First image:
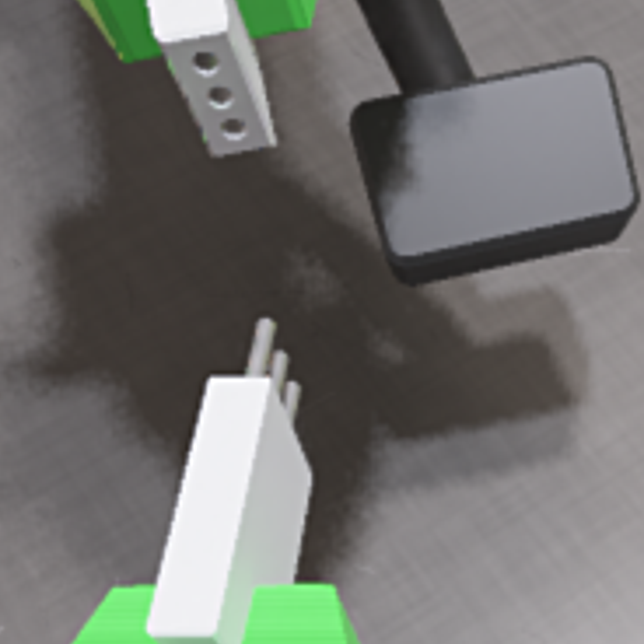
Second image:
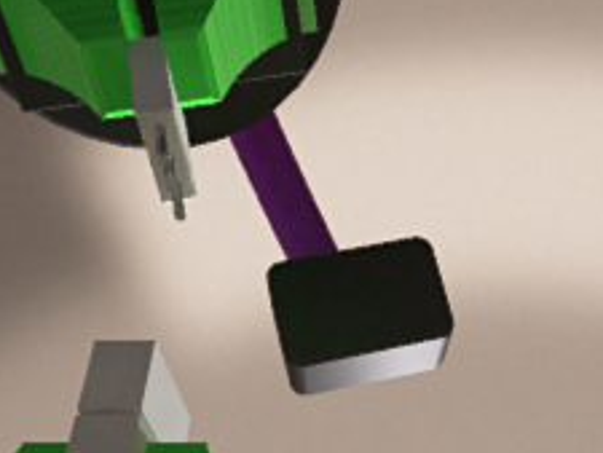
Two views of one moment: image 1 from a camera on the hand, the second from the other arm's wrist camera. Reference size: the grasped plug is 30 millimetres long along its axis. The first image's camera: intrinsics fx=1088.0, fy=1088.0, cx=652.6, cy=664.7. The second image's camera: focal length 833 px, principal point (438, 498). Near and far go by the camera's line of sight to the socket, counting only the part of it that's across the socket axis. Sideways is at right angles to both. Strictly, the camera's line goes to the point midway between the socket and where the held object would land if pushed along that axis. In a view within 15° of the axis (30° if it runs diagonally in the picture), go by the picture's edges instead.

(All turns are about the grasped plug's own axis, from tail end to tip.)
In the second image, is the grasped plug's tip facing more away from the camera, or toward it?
Toward

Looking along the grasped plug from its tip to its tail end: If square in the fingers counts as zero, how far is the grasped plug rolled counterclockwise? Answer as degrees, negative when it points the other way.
0.0
